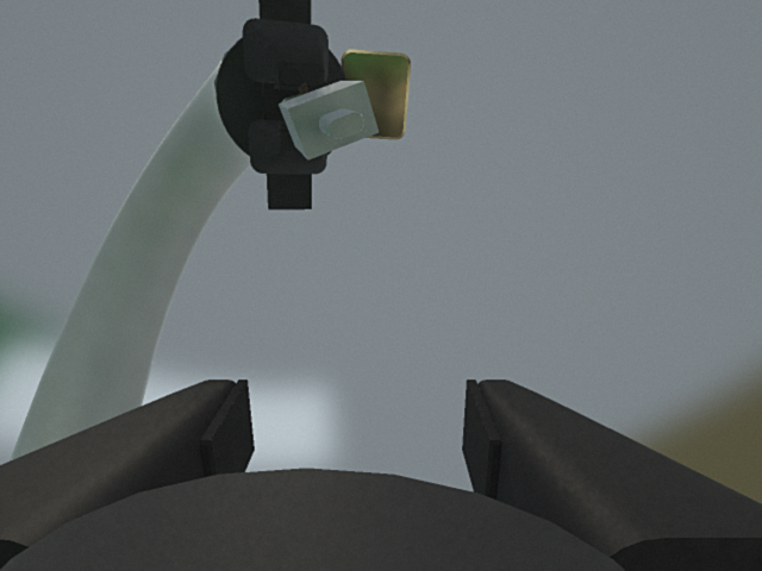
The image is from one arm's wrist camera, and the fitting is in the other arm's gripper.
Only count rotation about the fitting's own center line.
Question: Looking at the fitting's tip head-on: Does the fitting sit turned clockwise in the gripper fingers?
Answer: No
